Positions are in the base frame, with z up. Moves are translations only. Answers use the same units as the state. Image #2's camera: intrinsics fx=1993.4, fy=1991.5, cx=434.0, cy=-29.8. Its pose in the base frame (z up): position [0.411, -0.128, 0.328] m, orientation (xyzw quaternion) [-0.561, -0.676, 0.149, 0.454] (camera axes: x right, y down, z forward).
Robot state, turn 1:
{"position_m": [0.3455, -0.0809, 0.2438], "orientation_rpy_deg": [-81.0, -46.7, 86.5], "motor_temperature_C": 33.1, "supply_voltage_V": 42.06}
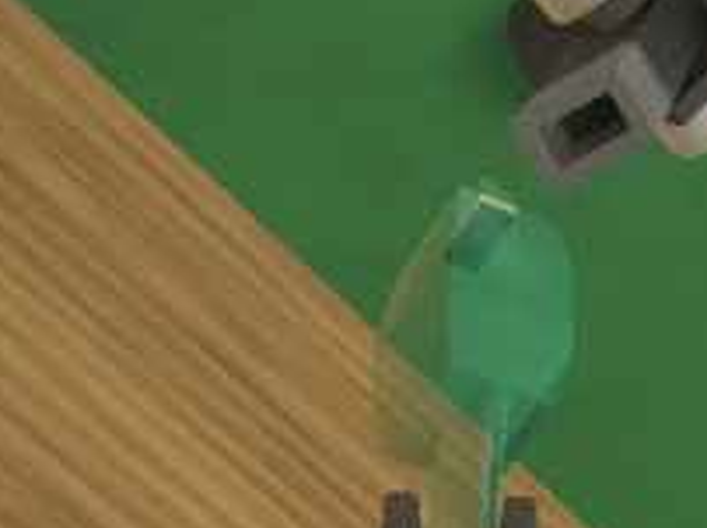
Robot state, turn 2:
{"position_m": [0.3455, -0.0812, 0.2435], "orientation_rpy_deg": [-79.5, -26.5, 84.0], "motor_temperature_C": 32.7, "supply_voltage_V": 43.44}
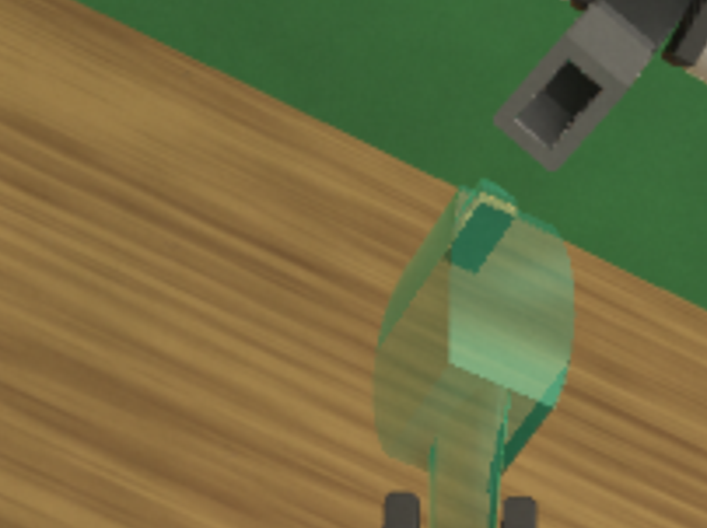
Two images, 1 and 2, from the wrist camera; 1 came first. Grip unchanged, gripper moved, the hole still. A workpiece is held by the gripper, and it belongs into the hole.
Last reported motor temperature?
32.7 C

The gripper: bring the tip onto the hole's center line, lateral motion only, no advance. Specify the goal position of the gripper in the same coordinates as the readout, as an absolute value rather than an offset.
[0.3450, -0.0801, 0.2513]
